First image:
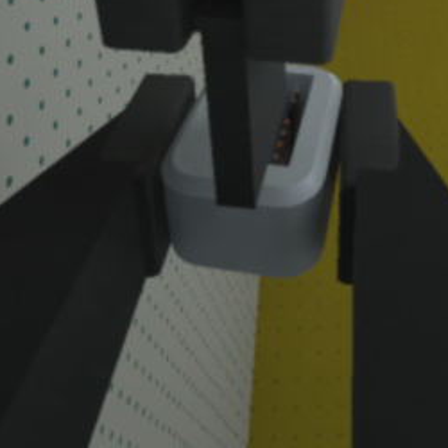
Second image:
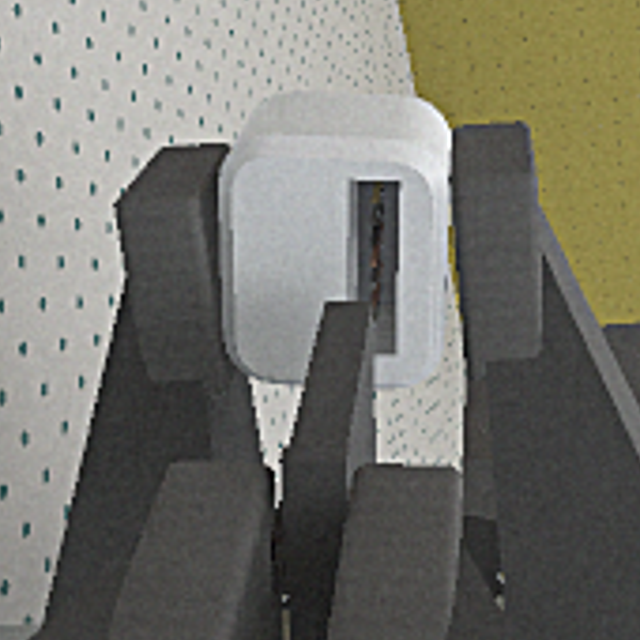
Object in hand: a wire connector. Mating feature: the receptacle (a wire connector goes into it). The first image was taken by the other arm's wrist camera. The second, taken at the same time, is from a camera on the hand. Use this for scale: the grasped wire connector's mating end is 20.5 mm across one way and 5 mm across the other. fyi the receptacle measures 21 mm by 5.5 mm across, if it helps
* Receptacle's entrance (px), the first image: (286, 114)
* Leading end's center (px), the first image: (255, 147)
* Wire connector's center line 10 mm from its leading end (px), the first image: (252, 91)
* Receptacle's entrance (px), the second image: (372, 270)
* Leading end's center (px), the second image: (351, 383)
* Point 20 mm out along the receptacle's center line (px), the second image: (354, 369)
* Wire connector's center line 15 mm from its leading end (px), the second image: (336, 469)
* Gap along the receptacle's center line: 4.2 mm
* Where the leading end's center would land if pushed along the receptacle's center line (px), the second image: (355, 363)
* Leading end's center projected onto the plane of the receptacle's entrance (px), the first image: (257, 169)

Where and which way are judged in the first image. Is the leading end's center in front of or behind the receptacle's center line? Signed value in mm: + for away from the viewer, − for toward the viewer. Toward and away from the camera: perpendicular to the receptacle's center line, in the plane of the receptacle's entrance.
-10.7

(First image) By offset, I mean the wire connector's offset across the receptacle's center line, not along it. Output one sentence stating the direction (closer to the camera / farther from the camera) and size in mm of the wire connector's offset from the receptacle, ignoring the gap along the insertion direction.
The wire connector is 10.7 mm closer to the camera.

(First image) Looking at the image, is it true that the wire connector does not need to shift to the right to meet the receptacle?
No

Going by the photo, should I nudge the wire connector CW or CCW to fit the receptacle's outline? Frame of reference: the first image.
Nudge it 2.0° CW.

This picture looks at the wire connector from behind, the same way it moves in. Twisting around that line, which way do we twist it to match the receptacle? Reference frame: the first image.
Clockwise.
